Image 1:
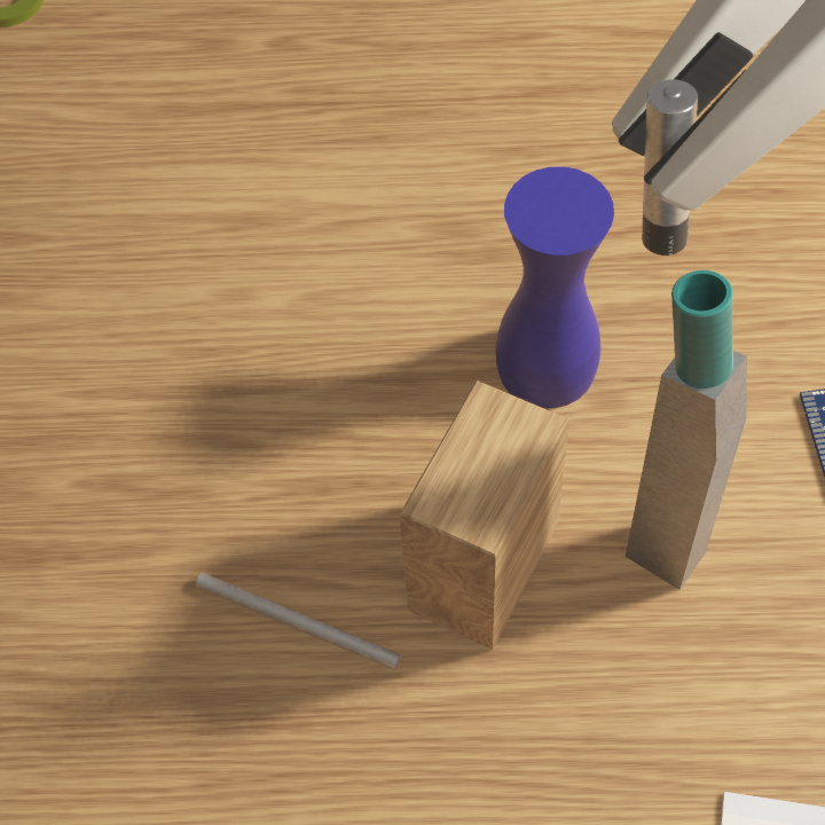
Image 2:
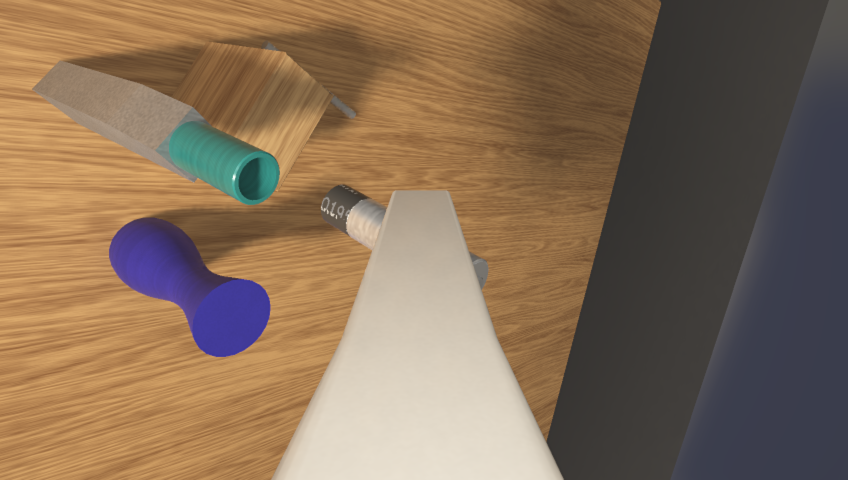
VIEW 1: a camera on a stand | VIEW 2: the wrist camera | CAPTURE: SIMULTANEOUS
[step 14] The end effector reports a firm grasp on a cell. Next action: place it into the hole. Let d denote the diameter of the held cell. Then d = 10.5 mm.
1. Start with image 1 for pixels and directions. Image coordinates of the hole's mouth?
(702, 292)

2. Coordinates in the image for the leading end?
(664, 239)

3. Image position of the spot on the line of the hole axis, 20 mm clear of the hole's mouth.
(700, 237)

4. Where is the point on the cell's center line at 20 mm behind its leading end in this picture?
(668, 177)

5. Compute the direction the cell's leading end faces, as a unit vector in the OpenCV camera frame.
[0.09, 0.60, 0.80]

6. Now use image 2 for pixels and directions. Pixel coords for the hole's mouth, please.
(257, 179)

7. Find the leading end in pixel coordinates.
(337, 203)

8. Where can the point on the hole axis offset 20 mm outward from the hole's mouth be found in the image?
(309, 205)

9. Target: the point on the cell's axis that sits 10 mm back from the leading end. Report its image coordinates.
(363, 219)

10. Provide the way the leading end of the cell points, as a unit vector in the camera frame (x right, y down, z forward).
[-0.72, -0.40, 0.57]

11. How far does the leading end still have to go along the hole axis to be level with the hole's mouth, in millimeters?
21 mm

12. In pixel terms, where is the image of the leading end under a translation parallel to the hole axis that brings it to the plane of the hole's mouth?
(283, 177)

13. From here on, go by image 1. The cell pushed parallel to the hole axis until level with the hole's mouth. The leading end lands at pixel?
(667, 296)

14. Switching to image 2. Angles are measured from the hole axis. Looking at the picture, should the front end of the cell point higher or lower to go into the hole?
lower

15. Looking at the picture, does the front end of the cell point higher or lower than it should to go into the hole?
higher

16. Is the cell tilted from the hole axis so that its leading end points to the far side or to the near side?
far side

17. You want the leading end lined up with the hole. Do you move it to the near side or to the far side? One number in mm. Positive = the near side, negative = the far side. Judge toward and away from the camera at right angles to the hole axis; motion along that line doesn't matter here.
7

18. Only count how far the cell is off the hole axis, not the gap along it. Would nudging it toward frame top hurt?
Yes

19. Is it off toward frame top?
Yes

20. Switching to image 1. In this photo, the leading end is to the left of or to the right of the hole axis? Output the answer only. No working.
left

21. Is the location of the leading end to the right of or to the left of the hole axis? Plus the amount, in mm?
left, 8 mm
